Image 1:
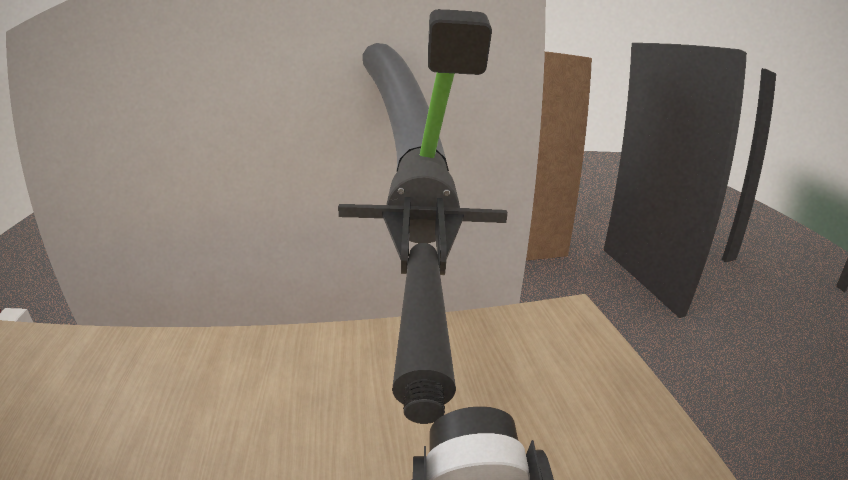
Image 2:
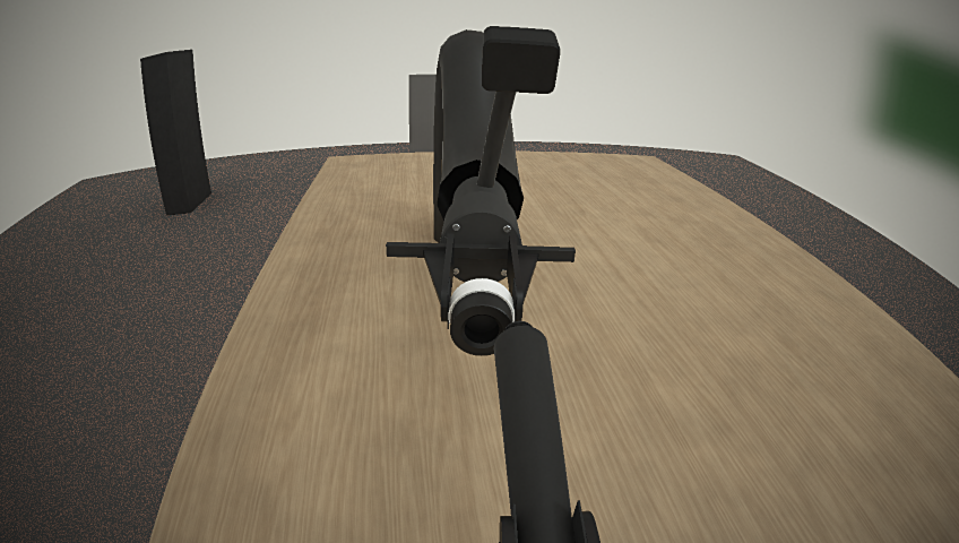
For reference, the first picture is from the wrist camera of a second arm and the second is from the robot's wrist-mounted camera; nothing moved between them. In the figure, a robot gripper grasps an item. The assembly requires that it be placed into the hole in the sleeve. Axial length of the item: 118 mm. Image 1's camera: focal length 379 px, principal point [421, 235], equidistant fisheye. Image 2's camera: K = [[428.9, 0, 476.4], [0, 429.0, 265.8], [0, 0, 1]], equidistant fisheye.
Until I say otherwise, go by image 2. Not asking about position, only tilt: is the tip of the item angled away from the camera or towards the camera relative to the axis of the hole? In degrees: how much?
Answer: 0.0°

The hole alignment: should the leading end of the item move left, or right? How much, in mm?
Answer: left, 18.1 mm

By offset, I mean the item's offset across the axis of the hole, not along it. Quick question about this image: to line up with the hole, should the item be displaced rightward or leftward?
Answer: It should be displaced leftward.

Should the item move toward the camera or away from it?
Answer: away

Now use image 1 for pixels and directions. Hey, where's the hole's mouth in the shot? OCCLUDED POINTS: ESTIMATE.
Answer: [472, 430]

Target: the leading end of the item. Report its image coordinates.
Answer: [424, 413]

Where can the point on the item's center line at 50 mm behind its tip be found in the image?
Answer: [423, 327]

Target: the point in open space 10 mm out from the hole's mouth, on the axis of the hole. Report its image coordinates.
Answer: [470, 409]

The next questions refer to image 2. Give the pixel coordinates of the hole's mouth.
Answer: [481, 331]

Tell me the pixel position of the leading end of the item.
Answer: [518, 333]

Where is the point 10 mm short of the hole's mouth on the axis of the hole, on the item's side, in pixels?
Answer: [481, 344]

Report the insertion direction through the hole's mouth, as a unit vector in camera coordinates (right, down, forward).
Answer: [0.00, -0.46, 0.89]

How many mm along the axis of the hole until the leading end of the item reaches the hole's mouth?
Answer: 6.0 mm

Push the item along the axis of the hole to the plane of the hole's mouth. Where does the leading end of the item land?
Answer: [518, 326]

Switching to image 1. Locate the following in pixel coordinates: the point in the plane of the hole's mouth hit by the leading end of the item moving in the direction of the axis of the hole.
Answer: [424, 426]
